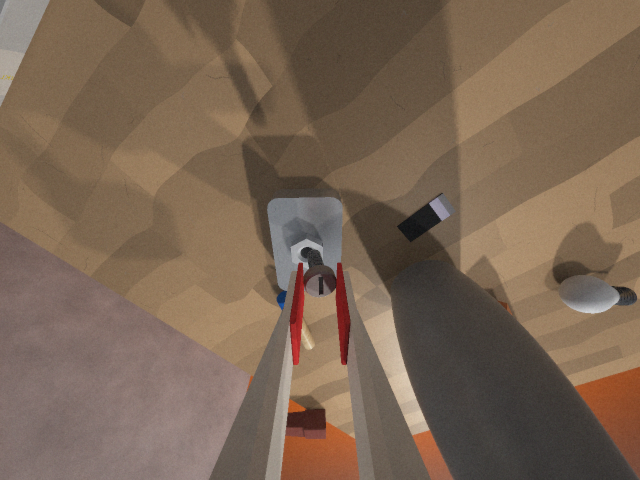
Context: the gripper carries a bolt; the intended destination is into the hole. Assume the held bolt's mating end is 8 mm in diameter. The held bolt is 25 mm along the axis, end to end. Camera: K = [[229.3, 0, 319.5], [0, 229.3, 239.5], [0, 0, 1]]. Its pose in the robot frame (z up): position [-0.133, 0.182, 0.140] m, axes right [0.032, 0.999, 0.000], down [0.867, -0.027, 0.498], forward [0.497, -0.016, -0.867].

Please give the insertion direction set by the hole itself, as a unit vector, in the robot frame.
[0.00, 0.00, -1.00]
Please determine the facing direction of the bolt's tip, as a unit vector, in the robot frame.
[0.00, -0.15, -0.99]
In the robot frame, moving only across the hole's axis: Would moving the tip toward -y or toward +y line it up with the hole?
-y
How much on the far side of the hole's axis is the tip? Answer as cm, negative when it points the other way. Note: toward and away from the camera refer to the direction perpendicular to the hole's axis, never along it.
-0.80
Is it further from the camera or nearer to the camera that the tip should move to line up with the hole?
further
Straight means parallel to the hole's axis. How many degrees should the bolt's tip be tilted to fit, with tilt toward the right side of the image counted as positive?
9°
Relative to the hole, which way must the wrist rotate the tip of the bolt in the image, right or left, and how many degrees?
Right, 9 degrees
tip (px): [313, 255]
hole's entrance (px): [307, 254]
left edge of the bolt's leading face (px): [306, 255]
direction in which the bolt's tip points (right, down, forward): [-0.15, -0.49, 0.86]
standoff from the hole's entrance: 1.24 cm
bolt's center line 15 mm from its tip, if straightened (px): [313, 272]
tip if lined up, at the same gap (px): [306, 266]
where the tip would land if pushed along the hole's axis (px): [314, 243]
